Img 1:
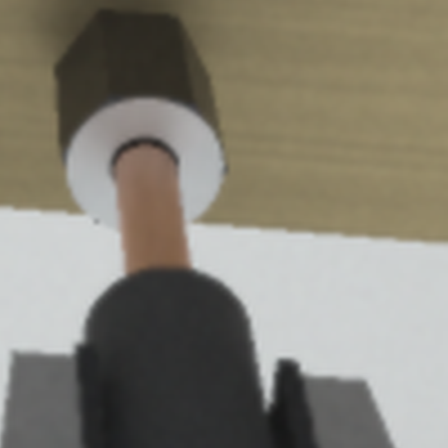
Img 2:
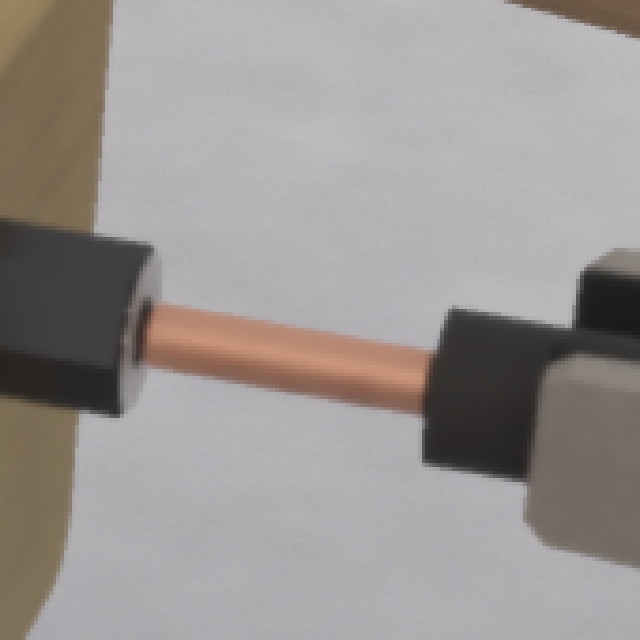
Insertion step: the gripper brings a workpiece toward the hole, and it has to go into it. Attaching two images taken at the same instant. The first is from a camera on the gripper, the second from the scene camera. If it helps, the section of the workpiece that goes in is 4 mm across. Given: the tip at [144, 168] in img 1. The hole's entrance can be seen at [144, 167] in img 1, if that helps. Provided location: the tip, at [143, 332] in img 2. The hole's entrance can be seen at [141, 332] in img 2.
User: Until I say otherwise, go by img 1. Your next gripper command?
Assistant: It's lined up and straight, so push it straight in.

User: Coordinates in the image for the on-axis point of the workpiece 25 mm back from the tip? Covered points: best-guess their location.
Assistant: [177, 417]

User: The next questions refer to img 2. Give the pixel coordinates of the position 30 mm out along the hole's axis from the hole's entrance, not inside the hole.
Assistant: [638, 421]

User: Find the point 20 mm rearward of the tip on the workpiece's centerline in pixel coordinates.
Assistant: [471, 391]

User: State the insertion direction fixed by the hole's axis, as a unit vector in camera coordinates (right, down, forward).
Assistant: [-0.94, -0.18, 0.28]

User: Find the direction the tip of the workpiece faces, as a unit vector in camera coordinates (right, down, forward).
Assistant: [-0.94, -0.18, 0.28]

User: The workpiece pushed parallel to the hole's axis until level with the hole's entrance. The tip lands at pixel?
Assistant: [141, 332]

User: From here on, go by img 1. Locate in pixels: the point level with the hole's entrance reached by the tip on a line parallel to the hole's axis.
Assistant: [144, 167]
